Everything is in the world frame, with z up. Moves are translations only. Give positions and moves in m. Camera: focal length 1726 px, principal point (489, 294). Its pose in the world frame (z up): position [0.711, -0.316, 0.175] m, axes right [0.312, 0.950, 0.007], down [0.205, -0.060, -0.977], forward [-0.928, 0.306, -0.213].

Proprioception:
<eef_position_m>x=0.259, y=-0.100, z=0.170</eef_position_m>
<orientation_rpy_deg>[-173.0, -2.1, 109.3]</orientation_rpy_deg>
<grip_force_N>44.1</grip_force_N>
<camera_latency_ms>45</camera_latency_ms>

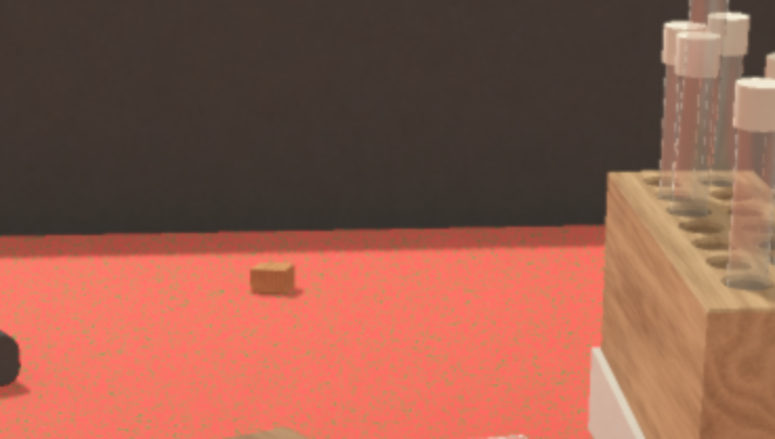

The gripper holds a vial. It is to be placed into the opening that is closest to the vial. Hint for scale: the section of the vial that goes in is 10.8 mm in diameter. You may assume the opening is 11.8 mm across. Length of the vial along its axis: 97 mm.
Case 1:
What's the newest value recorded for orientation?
[-173.0, -2.1, 109.3]
